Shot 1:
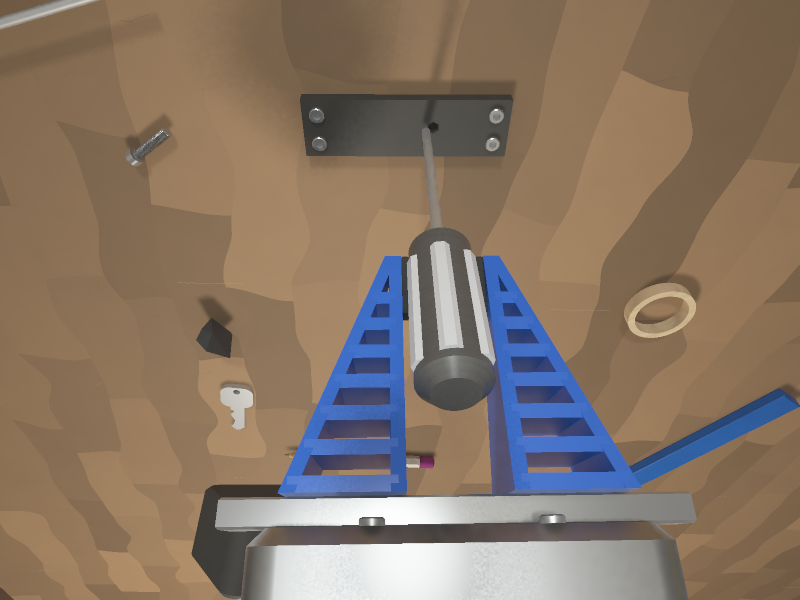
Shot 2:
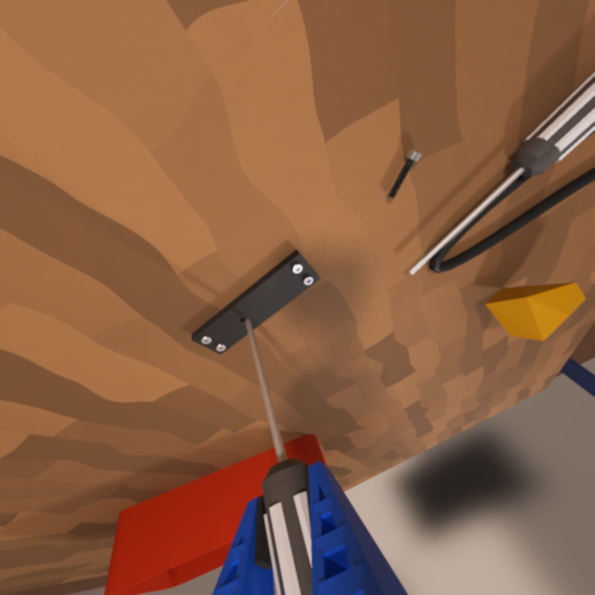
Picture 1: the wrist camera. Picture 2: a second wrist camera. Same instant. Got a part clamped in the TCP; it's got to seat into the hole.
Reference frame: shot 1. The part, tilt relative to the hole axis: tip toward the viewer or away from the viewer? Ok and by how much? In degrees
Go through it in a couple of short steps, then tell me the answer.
If it were straight, the part would be seen about 26° from end-on
It's seen about 25° from end-on
Its rear end leans 26 - 25 = 1° toward the viewer, so its tip points away from the viewer
=> 1° away
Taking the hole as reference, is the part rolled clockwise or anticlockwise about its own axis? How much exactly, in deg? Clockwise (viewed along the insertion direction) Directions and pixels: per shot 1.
Can't tell exactly from this view: probably between 21° clockwise and 8° anticlockwise. A closer look or another angle would help.
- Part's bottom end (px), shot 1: (425, 131)
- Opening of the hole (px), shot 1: (433, 127)
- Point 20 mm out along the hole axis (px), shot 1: (437, 153)
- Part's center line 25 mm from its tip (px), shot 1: (429, 164)
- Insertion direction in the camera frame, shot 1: [-0.02, -0.68, 0.73]
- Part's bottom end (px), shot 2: (247, 320)
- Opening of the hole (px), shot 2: (243, 320)
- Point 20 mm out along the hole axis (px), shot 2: (249, 348)
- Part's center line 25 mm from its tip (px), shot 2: (256, 357)
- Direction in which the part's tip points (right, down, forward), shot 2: [-0.30, -0.61, 0.73]
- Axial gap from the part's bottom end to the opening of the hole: 2.6 mm
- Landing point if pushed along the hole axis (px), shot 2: (247, 317)
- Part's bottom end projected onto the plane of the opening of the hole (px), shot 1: (425, 127)
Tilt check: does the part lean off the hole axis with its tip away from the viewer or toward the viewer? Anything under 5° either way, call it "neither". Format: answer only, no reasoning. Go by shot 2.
neither
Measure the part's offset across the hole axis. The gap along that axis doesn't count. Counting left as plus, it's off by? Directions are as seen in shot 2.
-2.4 mm
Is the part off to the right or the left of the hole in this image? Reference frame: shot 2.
The right
